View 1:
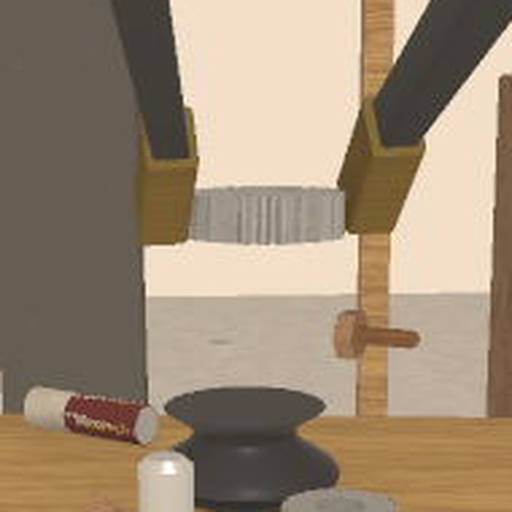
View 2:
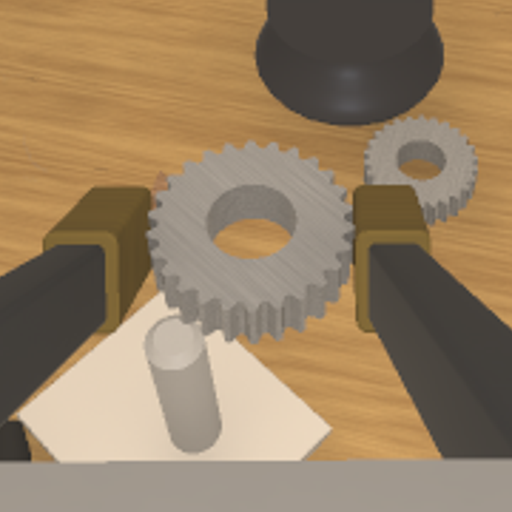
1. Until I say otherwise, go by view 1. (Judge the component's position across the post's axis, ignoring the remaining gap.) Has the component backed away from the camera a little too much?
No
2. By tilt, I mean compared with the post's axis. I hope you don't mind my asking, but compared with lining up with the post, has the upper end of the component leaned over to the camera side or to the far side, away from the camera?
Far side
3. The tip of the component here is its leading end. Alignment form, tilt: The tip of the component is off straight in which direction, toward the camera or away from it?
The tip is off straight by 2° toward the camera.
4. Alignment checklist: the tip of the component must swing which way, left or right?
right
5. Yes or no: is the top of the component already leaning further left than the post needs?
no
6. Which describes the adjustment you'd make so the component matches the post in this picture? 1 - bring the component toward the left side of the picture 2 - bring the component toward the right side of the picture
1
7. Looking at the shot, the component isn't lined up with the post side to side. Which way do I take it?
Left
